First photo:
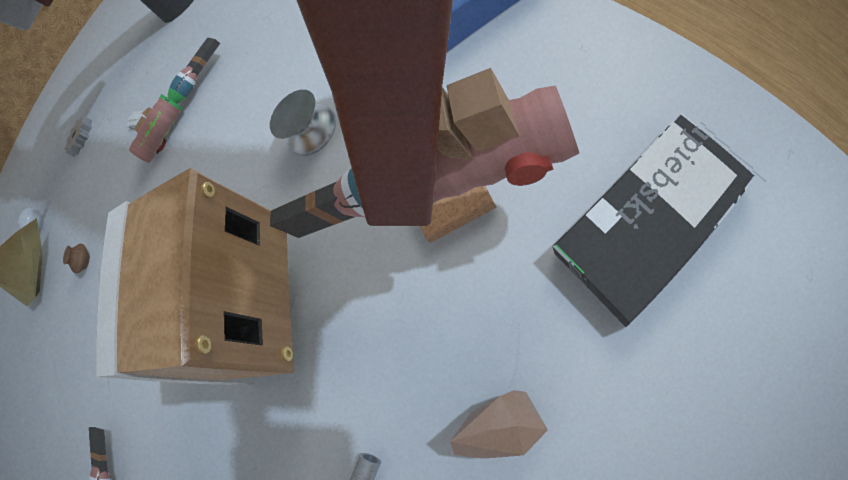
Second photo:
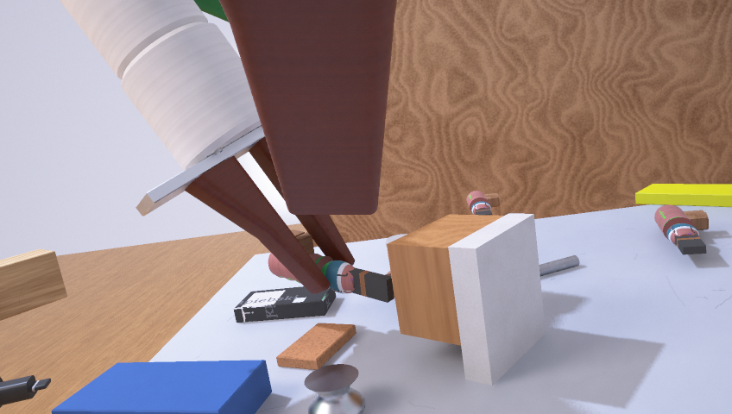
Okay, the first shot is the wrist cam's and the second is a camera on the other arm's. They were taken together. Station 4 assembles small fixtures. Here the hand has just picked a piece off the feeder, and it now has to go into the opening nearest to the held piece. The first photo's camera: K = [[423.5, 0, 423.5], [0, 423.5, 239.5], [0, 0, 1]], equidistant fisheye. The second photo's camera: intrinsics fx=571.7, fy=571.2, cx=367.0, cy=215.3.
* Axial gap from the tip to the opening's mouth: 10.5 mm
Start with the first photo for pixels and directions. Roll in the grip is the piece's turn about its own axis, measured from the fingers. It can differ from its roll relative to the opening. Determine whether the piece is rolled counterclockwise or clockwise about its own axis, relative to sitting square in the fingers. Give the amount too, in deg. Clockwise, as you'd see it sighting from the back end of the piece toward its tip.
14 degrees counterclockwise
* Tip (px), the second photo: (390, 289)
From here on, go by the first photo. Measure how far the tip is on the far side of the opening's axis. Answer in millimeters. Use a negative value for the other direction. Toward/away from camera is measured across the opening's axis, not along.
+5.7
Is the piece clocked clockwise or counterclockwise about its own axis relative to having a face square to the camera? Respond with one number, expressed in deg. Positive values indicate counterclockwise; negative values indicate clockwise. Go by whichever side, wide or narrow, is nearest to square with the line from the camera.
-33
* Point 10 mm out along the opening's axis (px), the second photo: (388, 277)
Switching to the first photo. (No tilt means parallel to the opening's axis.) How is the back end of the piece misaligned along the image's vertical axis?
Tilted up
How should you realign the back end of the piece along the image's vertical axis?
Tilt it down
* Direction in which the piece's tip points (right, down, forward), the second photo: [0.76, 0.12, -0.64]
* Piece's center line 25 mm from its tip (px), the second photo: (352, 280)
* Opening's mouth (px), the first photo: (243, 226)
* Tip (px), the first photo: (284, 225)
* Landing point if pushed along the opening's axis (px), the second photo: (407, 292)
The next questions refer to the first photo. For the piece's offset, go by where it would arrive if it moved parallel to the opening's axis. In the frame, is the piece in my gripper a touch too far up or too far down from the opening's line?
down
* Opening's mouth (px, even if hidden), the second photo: (405, 278)
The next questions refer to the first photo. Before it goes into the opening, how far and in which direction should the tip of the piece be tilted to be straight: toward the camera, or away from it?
5° toward the camera
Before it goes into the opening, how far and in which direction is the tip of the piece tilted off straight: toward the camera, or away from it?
5° away from the camera
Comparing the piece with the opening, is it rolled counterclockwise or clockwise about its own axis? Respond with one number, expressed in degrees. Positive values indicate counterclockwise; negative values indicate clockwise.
-2
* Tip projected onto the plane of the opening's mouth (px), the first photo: (258, 234)
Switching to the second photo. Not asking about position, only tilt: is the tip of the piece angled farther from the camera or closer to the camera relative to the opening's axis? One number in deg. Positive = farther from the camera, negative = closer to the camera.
+2
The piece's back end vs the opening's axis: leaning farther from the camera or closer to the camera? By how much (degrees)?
2 degrees closer
